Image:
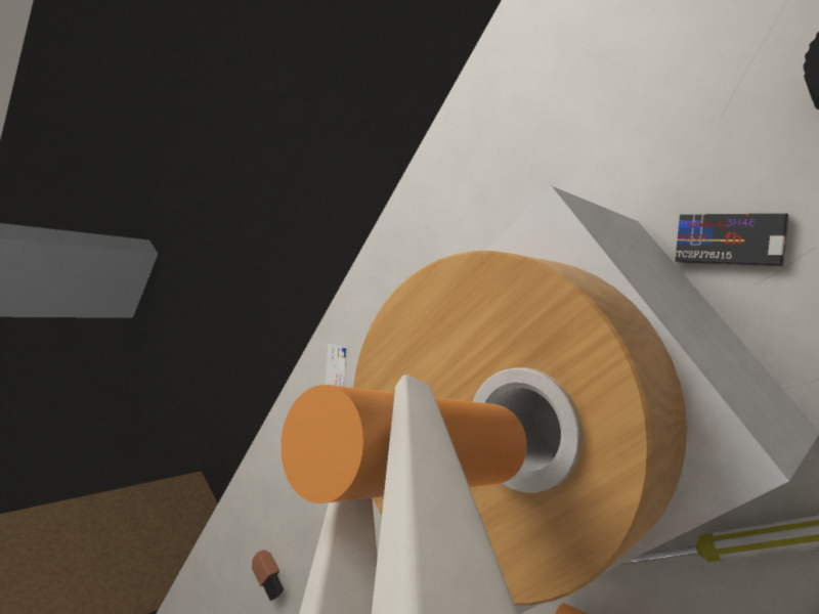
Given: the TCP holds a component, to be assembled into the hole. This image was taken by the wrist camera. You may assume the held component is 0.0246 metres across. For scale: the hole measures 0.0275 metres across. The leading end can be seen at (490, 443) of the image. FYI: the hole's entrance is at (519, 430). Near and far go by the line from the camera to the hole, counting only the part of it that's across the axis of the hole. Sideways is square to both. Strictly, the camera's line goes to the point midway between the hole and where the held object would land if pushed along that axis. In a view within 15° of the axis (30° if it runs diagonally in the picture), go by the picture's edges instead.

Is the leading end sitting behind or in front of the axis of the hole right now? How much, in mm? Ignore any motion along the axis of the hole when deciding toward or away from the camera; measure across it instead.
Behind, 3 mm
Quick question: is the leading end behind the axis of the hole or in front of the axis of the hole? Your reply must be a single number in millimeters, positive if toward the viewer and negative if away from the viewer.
-3
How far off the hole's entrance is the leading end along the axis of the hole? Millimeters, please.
14 mm
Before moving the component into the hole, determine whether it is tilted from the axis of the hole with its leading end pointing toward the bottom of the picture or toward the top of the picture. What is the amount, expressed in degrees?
Down, 8°
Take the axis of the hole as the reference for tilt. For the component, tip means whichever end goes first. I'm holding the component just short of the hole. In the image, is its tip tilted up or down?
Down
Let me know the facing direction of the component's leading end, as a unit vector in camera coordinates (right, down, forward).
[0.60, 0.19, 0.78]
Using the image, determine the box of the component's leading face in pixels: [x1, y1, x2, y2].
[457, 404, 526, 484]
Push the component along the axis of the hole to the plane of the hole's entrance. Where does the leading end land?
(513, 436)
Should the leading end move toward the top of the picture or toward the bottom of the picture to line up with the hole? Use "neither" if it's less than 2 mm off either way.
neither
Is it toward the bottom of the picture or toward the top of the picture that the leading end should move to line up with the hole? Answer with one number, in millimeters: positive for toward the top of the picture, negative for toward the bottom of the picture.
2
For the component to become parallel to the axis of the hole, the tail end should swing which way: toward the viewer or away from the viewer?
Away
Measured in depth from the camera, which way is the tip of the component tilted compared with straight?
Away from the camera
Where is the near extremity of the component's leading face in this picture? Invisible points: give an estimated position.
(525, 434)
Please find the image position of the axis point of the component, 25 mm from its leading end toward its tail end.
(447, 443)
